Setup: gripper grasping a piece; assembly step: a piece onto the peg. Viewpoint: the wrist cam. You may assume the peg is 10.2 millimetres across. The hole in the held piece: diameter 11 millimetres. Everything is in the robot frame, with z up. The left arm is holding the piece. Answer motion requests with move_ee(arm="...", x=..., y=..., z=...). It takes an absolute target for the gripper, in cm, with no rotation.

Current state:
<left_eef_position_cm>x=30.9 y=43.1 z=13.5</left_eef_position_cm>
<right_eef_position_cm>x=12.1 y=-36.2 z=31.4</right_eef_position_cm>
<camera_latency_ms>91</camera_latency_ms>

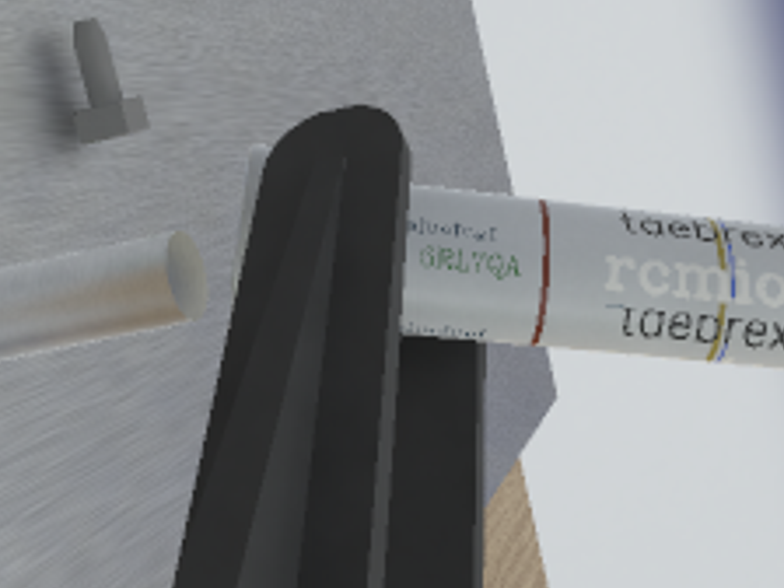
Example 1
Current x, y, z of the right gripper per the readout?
x=12.1 y=-36.2 z=31.4
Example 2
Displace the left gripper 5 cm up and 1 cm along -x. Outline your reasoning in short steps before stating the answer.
Now at x=30.9 y=43.1 z=13.5
Move by x=-1.0 y=0.0 z=5.0
x: 30.9 - 1.0 = 29.9
y: 43.1 + 0.0 = 43.1
z: 13.5 + 5.0 = 18.5
=> move_ee(arm="left", x=29.9, y=43.1, z=18.5)
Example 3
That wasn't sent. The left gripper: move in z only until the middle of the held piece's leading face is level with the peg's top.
move_ee(arm="left", x=30.9, y=43.1, z=12.8)
